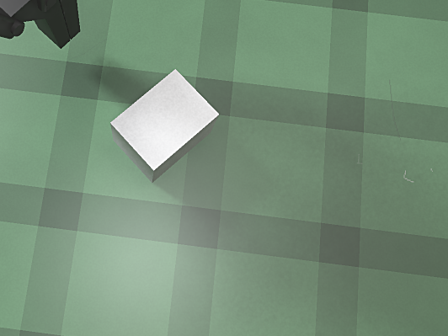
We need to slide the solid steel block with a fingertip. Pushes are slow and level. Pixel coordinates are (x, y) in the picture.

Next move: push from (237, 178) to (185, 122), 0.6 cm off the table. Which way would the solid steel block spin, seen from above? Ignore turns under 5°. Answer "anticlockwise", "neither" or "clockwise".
anticlockwise
